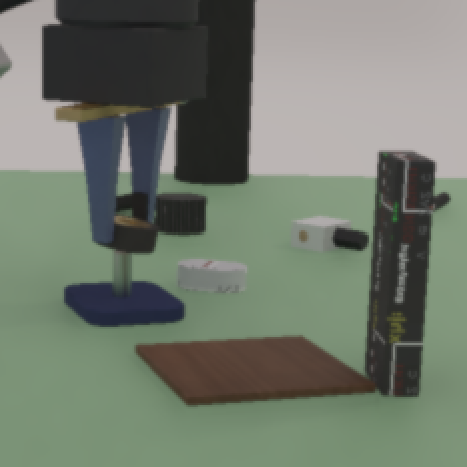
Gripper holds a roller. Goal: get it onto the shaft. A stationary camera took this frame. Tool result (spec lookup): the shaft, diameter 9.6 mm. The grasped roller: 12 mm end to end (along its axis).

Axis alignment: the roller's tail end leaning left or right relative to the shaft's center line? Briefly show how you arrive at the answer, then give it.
Lower end at (123, 245)
10 mm back along its center line: (127, 226)
If it were straight, that would be at (123, 225)
The difference has a component of 3.4 px right
At about 2.0 px/mm, that's 3.4 / 2.0 = 1.7 mm
Its tail end leans asin(1.7 / 10) = 10° that way, so its lower end points left
Final answer: Right
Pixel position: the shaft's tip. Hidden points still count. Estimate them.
(122, 251)
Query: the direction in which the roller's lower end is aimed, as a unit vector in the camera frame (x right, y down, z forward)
[-0.19, 0.96, 0.18]
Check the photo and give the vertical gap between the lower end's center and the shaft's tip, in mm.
2.8 mm
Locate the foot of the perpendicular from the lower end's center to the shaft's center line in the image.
(123, 246)
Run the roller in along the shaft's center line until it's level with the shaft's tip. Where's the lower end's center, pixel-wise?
(123, 251)
